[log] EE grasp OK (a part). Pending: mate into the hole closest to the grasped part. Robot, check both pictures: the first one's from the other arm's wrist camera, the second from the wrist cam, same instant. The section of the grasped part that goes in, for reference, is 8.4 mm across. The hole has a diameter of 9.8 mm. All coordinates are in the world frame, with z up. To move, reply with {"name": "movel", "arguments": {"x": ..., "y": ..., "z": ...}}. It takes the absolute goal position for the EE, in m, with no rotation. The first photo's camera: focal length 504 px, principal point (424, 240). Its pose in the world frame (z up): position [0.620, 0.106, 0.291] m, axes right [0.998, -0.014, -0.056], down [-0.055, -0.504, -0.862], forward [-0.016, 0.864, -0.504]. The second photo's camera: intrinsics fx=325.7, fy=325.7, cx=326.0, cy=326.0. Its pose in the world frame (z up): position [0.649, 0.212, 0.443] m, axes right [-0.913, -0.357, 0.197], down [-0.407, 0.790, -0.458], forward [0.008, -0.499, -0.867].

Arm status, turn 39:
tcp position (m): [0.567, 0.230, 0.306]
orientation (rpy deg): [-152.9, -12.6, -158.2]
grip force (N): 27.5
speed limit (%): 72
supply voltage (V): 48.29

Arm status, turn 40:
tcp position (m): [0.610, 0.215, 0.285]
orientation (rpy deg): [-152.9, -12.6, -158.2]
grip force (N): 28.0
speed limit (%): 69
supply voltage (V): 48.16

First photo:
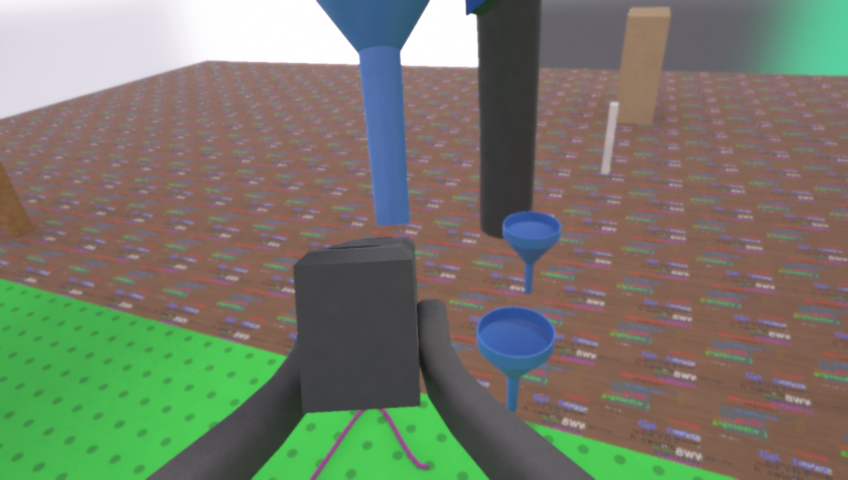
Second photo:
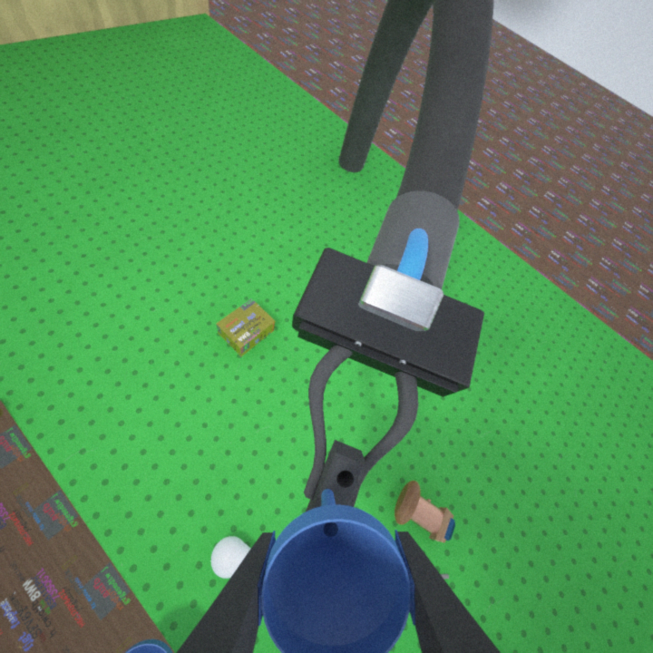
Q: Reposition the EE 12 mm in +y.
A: {"name": "movel", "arguments": {"x": 0.610, "y": 0.227, "z": 0.285}}

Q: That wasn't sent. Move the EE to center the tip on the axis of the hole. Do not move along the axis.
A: {"name": "movel", "arguments": {"x": 0.604, "y": 0.206, "z": 0.290}}
